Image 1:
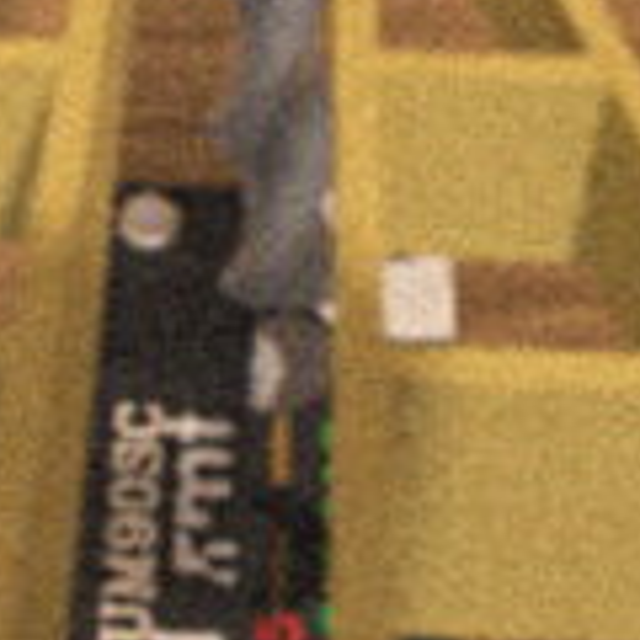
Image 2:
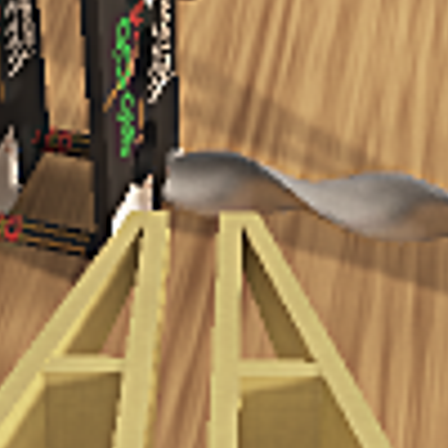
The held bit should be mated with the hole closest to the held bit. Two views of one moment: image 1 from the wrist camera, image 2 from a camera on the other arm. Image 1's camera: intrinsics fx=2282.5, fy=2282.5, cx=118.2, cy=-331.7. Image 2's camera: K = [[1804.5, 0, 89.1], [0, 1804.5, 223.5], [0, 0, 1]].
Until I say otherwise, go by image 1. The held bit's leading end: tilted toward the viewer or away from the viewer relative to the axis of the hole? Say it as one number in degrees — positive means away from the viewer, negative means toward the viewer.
3

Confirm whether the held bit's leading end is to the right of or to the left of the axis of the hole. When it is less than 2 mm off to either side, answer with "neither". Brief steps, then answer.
Leading end at (280, 285), hole at (275, 350)
Gap along the axis ≈ 5.5 mm
Pushed straight in, it lands at (280, 312)
Its miss has a component of 4.9 px to the right
Scale that way ≈ 9.7 px/mm
Offset = 4.9 / 9.7 = 0.5 mm
Answer: neither

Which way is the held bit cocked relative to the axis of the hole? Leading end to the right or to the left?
right

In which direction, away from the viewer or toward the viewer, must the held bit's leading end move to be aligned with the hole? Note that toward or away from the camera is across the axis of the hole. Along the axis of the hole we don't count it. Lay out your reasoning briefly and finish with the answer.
Image 1: leading end at (280, 285), hole at (275, 350)
Image 2: leading end at (173, 177), hole at (145, 152)
Let g be the gap along the axis, d the offset away from image 1's camera, and s the offset to the right in image 1
s ≈ 0.5 mm
In image 1 it looks 6.4 mm out along the axis: 0.48 g + 0.88 d = 6.4
In image 2 it looks 6.0 mm out along the axis: 0.96 g + 0.19 d - 0.2 s = 6.0
Solving: g = 5.5 mm, d = 4.3 mm
Answer: toward
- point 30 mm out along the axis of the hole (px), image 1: (275, 190)
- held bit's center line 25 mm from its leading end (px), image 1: (273, 161)
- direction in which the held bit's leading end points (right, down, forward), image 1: [0.08, 0.67, 0.74]
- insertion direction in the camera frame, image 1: [0.05, 0.71, 0.70]
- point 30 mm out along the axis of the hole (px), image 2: (302, 183)
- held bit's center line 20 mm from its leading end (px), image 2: (278, 191)
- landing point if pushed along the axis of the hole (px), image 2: (145, 172)

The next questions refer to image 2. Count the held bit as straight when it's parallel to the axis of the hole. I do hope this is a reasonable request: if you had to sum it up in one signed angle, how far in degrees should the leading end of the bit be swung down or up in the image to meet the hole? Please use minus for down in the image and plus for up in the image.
+4°

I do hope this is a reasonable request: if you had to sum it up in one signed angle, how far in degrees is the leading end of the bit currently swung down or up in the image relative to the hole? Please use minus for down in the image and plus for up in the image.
-4°
